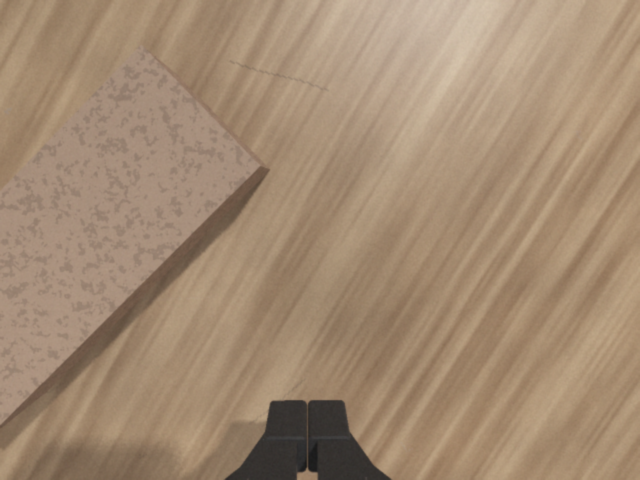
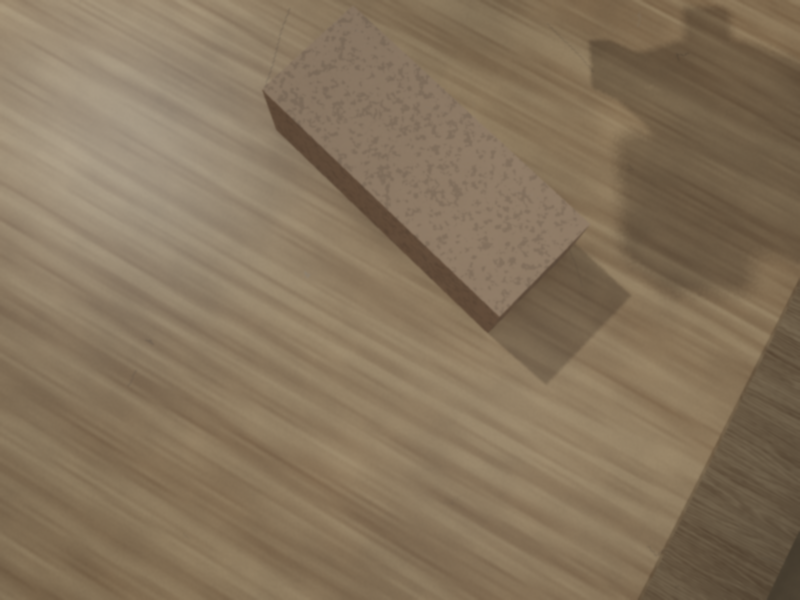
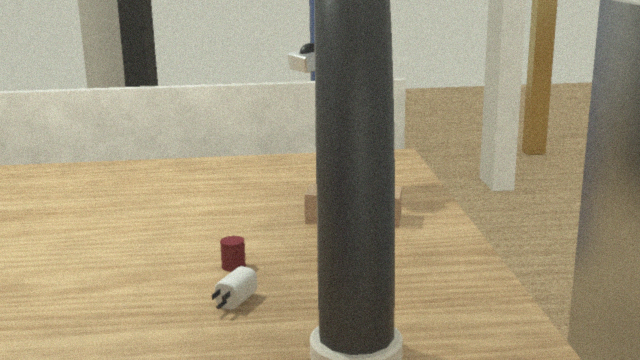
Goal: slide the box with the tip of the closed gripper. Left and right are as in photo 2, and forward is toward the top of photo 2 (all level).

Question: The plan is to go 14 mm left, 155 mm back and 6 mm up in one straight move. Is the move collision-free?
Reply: Yes.
